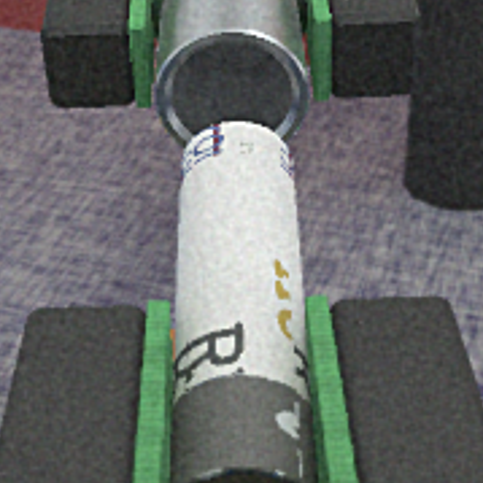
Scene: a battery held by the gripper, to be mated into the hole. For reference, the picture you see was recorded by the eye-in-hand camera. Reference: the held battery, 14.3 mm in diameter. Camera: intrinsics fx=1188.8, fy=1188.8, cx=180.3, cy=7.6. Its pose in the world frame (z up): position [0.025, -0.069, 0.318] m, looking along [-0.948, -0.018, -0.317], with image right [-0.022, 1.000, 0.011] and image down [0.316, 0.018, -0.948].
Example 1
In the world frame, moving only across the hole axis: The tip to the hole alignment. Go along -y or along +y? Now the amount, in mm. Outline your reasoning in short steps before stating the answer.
Move right ≈ -0.4 mm, along [0.01, 1.00, 0.05]
Move to the far side ≈ -2.0 mm, along [-0.14, 0.05, -0.99]
y: -0.4 × 1.0 + -2.0 × 0.05 = -0.5 mm
=> -y, 0.5 mm

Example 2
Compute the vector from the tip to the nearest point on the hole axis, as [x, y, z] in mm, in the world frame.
[0.3, -0.5, 2.0]

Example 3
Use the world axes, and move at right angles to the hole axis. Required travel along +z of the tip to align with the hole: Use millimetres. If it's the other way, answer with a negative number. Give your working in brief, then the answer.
Move right ≈ -0.4 mm, along [0.01, 1.00, 0.05]
Move to the far side ≈ -2.0 mm, along [-0.14, 0.05, -0.99]
z: -0.4 × 0.05 + -2.0 × -0.99 = 2.0 mm
=> 2.0

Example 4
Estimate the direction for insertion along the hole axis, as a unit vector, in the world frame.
[-0.99, 0.00, 0.14]

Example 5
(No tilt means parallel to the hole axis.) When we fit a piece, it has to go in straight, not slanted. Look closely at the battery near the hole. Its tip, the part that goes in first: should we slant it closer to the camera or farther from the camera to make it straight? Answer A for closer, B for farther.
B

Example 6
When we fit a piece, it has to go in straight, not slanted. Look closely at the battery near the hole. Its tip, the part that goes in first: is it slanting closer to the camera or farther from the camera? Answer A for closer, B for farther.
A

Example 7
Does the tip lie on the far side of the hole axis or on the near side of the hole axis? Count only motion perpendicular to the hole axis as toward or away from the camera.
Far side

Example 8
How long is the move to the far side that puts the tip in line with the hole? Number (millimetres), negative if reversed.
-2.0

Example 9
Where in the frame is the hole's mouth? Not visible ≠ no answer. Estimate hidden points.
(231,98)

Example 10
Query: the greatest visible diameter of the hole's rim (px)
122 px

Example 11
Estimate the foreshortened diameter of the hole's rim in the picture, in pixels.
105 px

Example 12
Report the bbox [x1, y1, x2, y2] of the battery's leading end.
[181, 119, 292, 204]

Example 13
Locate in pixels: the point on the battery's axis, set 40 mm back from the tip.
(242,426)

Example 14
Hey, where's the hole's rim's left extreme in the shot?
(170,100)

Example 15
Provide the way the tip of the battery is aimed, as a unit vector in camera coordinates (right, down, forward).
[0.03, -0.55, 0.83]

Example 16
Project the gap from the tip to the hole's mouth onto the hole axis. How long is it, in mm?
12.7 mm

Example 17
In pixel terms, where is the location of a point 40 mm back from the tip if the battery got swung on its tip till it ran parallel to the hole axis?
(244,392)

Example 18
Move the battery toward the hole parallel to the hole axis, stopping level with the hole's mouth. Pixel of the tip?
(235,111)
